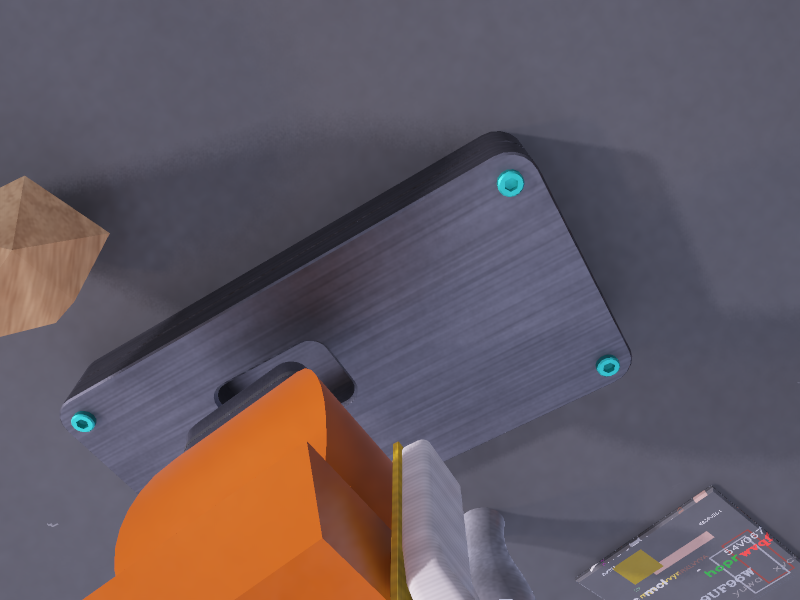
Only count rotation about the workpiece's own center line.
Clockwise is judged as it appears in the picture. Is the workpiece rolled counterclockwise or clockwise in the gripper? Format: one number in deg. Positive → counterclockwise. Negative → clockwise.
2

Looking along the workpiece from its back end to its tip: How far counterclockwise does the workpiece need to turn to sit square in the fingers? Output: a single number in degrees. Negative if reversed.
-2

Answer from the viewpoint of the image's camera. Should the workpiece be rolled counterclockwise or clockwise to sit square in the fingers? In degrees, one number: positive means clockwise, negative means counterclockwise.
2
